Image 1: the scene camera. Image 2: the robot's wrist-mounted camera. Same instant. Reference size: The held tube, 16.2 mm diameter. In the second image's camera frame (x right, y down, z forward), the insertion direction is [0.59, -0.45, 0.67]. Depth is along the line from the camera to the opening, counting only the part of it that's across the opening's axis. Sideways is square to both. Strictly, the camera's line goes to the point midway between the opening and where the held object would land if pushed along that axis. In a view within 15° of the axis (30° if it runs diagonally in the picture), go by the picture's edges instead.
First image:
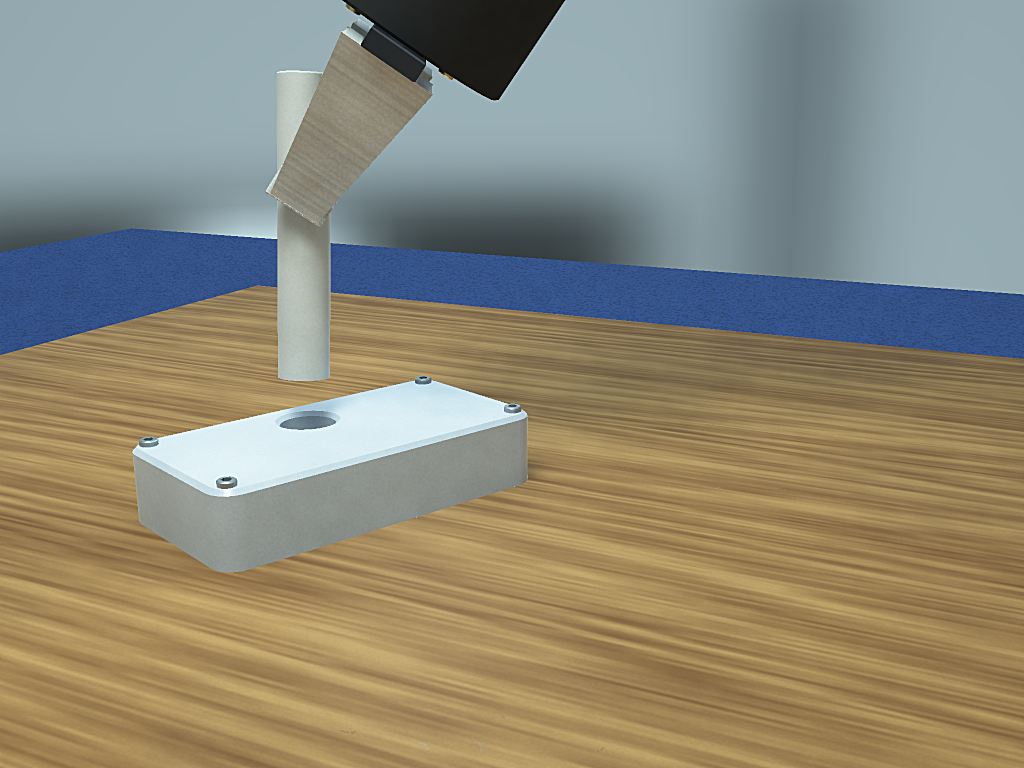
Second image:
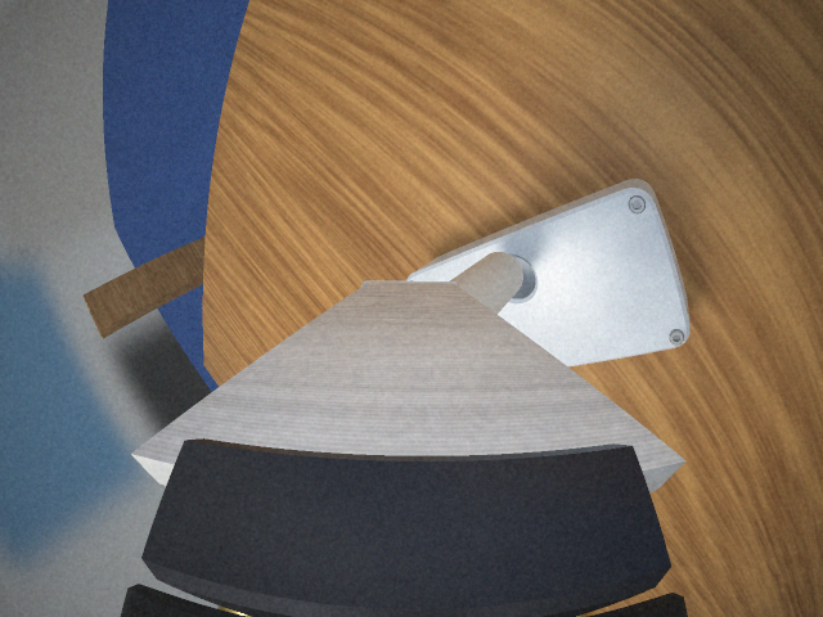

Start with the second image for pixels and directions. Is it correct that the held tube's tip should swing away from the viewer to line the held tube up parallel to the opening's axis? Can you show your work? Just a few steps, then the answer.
If it were straight, the held tube would be seen about 32° from end-on
It's seen about 26° from end-on
Its tail end leans 32 - 26 = 6° toward the viewer, so its tip points away from the viewer
=> No

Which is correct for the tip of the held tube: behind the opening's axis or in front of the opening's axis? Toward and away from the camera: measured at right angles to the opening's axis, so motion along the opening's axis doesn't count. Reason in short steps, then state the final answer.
The second image: tip at [500, 274], opening at [512, 279]
The first image: tip at [304, 376], opening at [307, 420]
Let g be the gap along the axis, d the offset away from the second image's camera, and s the offset downward in the second image
s ≈ -4.2 mm
In the second image it looks 1.7 mm out along the axis: 0.52 g + 0.85 d + 0.02 s = 1.7
In the first image it looks 13.6 mm out along the axis: 0.96 g - 0.23 d - 0.17 s = 13.6
Solving: g = 12.1 mm, d = -5.3 mm
=> In front

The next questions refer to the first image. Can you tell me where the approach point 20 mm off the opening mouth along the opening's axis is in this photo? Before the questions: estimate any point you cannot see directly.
[304, 357]

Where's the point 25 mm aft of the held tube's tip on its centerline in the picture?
[304, 297]

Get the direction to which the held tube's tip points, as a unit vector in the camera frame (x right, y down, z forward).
[-0.03, 0.99, 0.16]

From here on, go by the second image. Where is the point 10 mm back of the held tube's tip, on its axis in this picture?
[490, 283]

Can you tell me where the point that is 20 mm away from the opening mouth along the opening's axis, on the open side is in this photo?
[491, 302]

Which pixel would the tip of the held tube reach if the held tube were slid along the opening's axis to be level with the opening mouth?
[513, 262]

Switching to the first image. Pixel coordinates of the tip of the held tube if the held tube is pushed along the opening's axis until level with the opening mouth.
[306, 413]

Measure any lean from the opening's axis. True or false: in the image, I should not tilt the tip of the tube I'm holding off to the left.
True

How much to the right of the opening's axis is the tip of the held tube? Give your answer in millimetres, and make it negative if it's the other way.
-0.3

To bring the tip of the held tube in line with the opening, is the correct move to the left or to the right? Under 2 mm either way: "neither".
neither

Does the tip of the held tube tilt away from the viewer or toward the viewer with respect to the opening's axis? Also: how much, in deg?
6° toward
